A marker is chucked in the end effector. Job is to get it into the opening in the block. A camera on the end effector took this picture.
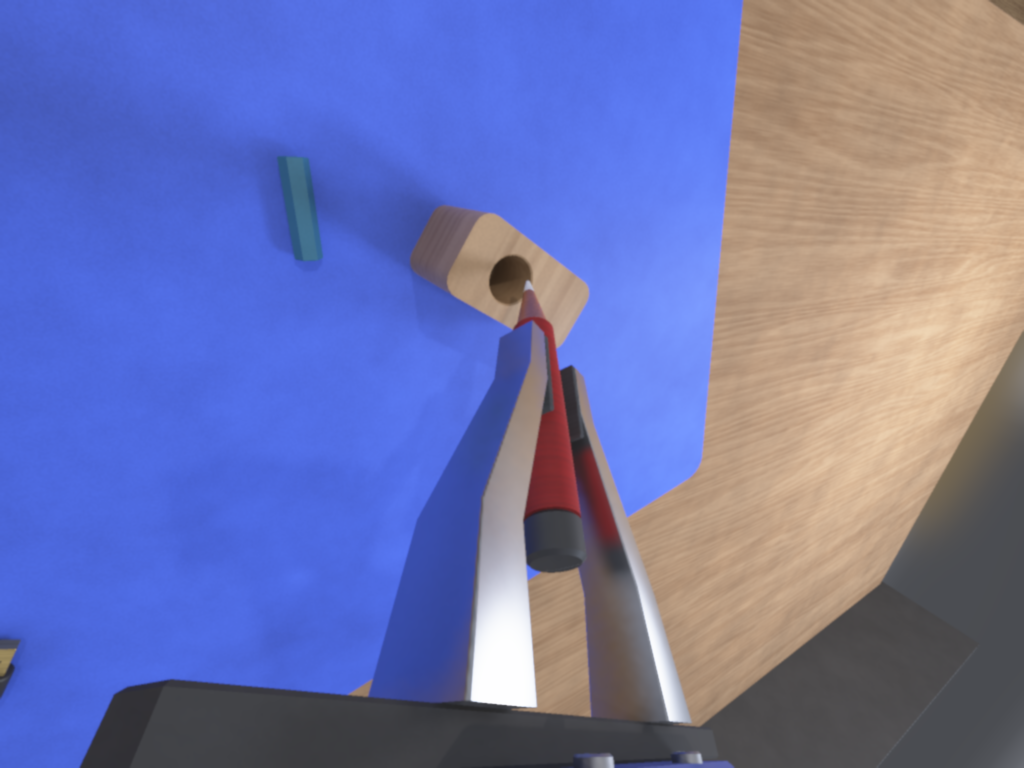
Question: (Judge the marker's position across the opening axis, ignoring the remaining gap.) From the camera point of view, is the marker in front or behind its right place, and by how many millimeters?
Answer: Behind, 2.5 mm
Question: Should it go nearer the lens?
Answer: Yes
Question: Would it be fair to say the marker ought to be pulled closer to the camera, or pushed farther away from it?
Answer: pulled
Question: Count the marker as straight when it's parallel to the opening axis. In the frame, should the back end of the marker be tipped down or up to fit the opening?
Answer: up
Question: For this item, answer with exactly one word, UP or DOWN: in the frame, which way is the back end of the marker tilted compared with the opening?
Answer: DOWN
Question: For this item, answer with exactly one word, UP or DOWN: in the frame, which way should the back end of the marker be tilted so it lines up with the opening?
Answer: UP
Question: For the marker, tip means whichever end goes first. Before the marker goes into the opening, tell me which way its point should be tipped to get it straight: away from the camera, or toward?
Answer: Toward
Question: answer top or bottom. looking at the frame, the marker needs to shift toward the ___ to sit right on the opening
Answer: bottom
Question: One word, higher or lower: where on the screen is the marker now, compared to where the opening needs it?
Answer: higher
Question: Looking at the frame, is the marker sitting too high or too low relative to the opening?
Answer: Too high
